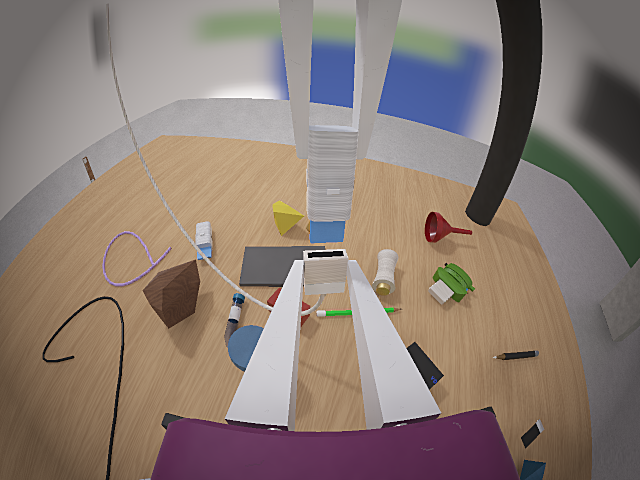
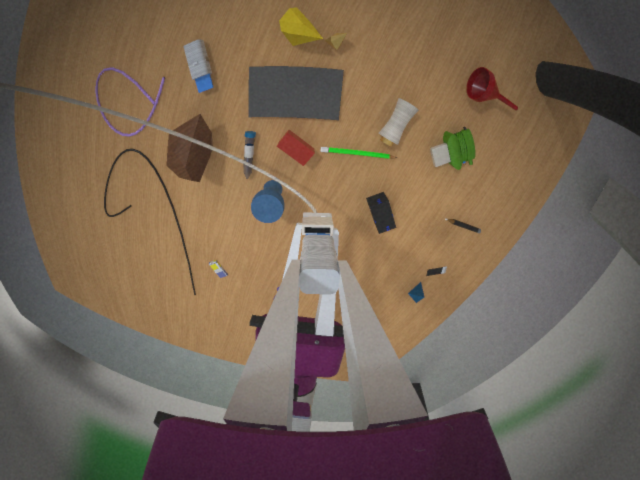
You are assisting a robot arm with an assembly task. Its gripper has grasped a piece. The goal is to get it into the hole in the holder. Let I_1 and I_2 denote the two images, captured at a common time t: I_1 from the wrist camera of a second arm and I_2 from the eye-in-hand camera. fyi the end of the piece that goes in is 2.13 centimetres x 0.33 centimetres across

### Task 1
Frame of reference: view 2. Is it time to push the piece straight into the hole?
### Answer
Yes. It's lined up and straight, so push it straight in.
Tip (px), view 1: (326,241)
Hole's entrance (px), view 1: (325,254)
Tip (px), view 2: (317,235)
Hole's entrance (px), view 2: (317,230)
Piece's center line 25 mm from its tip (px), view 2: (318,248)
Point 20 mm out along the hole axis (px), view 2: (317,239)
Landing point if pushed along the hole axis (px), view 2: (317,230)
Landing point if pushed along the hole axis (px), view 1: (325,254)
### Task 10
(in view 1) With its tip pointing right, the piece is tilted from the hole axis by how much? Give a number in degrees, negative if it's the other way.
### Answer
0.0
